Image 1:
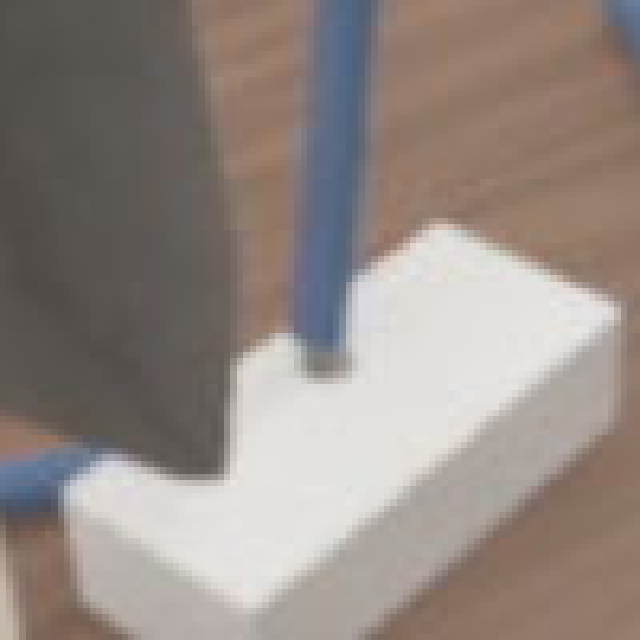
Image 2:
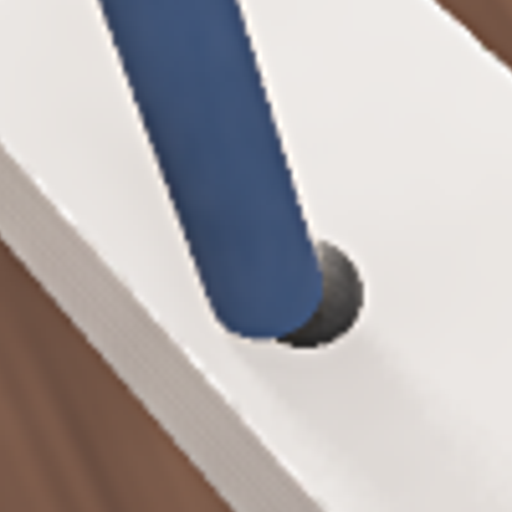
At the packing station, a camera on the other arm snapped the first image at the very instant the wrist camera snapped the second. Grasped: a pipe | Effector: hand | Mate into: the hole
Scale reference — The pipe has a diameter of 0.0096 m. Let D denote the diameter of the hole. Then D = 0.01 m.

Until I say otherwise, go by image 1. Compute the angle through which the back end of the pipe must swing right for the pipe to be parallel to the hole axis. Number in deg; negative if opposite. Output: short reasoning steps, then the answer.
Lower end at [317, 336]
50 mm back along its center line: [341, 38]
If it were straight, that would be at [302, 65]
The difference has a component of 41.1 px right
At about 6.83 px/mm, that's 41.1 / 6.83 = 6.0 mm
Its back end leans asin(6.0 / 50) = 7° that way, so its lower end points left
So: -7
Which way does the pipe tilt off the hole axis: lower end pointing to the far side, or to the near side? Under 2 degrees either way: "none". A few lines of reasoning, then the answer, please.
If it were straight, the pipe would be seen about 52° from end-on
It's seen about 63° from end-on
Its back end leans 63 - 52 = 11° to the far side, so its lower end points to the near side
So: near side
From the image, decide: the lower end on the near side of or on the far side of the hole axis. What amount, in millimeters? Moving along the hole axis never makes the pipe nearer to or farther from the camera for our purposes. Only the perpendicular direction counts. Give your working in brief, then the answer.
Image 1: lower end at [317, 336], hole at [328, 362]
Image 2: lower end at [265, 288], hole at [303, 291]
Let g be the gap along the axis, d the offset away from image 1's camera, and s the offset to the right in image 1
s ≈ -1.5 mm
In image 1 it looks 4.3 mm out along the axis: 0.78 g + 0.63 d = 4.3
In image 2 it looks -3.1 mm across the axis (right is positive): -1.0 d + 0.06 s = -3.1
Solving: g = 3.1 mm, d = 3.0 mm
So: 3.0 mm to the far side
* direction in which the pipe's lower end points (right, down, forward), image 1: [-0.10, 0.87, 0.48]
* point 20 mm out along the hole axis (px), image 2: [305, 177]
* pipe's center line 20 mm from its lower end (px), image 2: [216, 142]
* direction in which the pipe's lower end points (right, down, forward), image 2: [0.25, 0.72, 0.65]
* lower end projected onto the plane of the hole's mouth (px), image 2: [265, 304]
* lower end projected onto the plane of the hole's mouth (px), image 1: [318, 351]
